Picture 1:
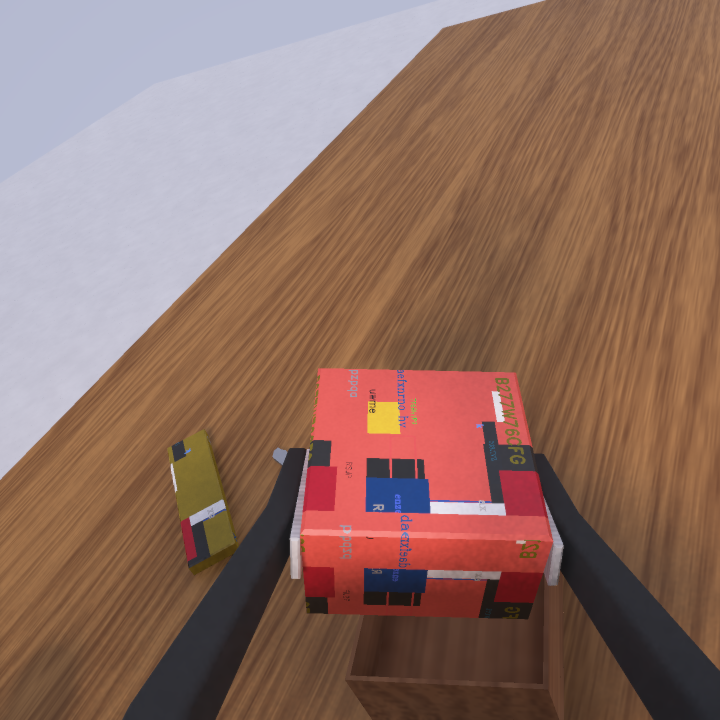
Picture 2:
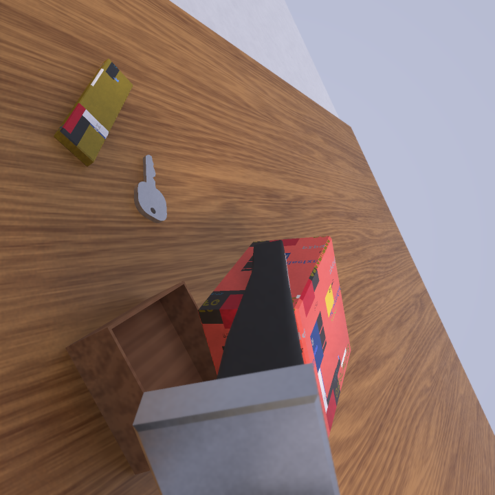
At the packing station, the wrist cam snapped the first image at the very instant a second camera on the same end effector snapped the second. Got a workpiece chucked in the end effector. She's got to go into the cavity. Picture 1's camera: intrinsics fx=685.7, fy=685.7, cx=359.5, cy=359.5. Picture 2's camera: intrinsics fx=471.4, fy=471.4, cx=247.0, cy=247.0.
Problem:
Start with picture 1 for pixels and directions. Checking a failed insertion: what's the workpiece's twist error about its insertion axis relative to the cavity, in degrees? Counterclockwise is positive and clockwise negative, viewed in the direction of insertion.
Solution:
11°

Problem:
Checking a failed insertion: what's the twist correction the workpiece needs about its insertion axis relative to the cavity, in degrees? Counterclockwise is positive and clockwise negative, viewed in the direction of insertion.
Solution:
-11°

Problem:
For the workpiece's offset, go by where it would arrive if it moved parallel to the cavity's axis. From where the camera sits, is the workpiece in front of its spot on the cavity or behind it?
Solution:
in front

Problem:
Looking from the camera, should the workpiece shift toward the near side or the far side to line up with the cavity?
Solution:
Far side

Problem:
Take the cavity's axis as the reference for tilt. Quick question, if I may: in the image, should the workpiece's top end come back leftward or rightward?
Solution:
It should come back 18° leftward.

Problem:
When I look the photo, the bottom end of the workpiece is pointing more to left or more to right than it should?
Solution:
left

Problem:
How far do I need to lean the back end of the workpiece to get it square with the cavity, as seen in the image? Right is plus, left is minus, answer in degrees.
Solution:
-18°

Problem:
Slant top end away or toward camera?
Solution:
away

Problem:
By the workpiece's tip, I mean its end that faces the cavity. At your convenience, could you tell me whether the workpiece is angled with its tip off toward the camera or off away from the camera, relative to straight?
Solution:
Away

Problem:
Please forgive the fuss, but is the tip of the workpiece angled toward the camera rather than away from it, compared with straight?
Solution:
No

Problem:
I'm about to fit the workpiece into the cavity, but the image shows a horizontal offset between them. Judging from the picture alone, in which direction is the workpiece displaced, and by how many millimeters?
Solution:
Left, 2.5 mm.

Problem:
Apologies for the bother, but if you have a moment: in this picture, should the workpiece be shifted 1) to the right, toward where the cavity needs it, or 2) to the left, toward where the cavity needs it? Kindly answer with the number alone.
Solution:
1

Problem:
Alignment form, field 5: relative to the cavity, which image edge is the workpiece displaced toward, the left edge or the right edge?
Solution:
Left edge
